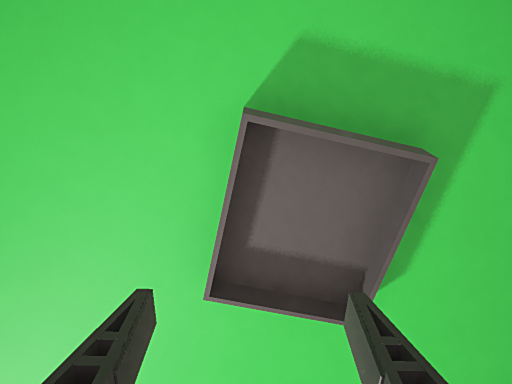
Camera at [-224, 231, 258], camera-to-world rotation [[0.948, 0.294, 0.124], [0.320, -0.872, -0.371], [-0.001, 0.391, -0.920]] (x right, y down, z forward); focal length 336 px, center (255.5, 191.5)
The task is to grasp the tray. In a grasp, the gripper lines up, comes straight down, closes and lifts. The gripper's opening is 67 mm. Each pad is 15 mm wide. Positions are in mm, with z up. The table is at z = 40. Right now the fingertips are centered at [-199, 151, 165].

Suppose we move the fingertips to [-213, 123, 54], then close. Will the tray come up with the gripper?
Yes
